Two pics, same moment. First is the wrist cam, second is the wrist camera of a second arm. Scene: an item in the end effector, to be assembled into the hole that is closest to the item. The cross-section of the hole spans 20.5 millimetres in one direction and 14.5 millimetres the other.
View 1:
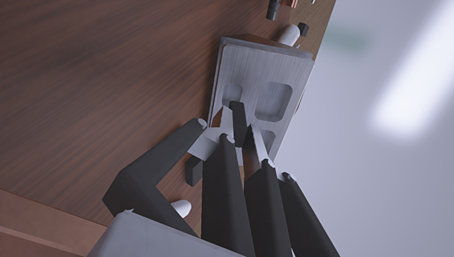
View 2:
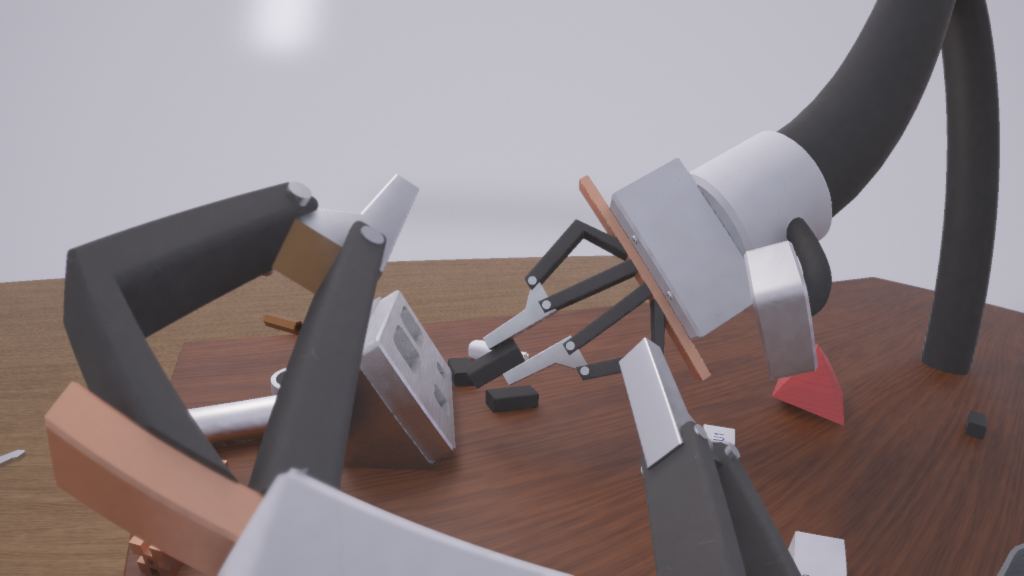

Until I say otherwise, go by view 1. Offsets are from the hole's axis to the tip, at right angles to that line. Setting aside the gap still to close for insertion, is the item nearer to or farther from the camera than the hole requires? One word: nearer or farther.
farther
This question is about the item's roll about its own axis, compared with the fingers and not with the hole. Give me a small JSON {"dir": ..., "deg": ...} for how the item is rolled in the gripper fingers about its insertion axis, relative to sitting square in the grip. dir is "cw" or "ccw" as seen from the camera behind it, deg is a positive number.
{"dir": "ccw", "deg": 26}
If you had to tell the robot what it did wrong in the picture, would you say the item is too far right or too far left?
I'd say it's too far right.
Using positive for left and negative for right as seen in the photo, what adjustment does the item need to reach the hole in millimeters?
+1.7 mm
